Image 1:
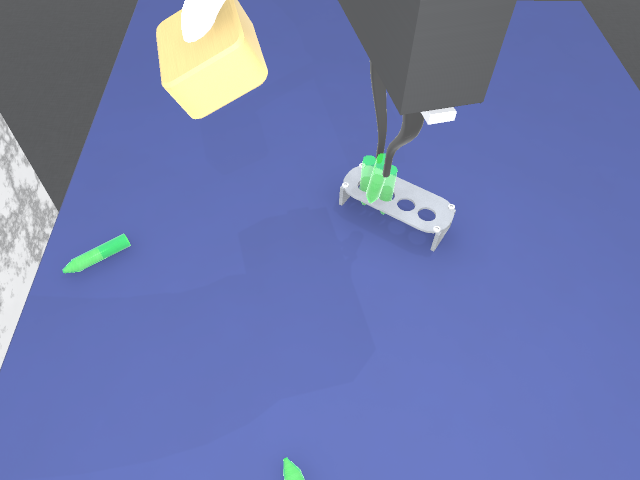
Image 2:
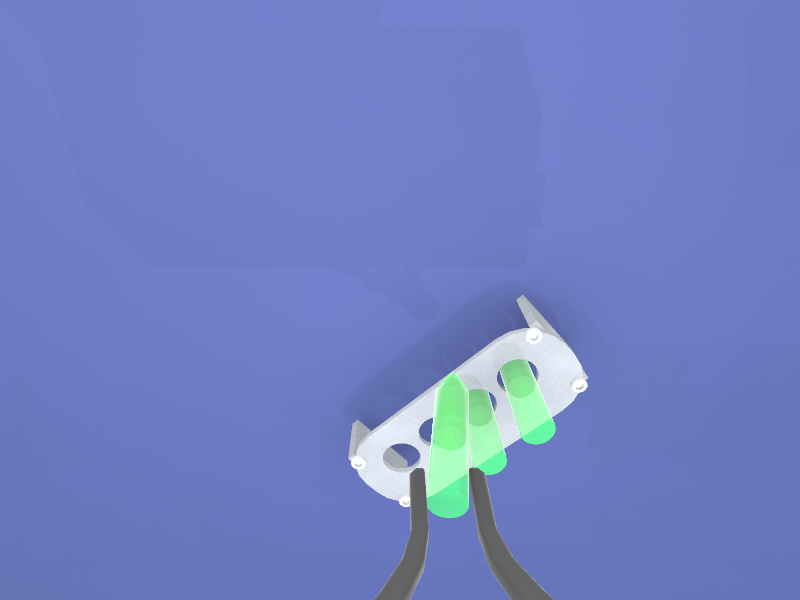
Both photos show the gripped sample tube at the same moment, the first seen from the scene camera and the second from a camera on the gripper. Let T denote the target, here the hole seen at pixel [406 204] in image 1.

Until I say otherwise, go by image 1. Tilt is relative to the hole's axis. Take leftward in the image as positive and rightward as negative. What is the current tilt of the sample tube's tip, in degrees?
6°
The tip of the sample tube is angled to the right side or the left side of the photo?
It is angled to the left side.
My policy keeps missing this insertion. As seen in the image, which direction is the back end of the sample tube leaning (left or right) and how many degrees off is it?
Right, 6 degrees
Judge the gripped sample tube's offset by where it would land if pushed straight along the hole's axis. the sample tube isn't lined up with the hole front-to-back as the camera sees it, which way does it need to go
back, away from the camera
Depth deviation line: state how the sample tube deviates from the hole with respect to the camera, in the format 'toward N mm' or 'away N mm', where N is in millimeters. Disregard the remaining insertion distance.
toward 9.5 mm
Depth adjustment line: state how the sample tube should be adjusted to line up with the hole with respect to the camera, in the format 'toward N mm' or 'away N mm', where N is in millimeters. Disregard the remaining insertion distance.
away 9.5 mm
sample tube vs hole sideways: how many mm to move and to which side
26.2 mm, right
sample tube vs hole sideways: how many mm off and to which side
26.2 mm, left
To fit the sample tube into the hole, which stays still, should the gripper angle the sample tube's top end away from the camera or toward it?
Angle the top end 5 degrees away from the camera.
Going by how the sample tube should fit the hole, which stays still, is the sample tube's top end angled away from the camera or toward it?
The top end is angled 5 degrees toward the camera.
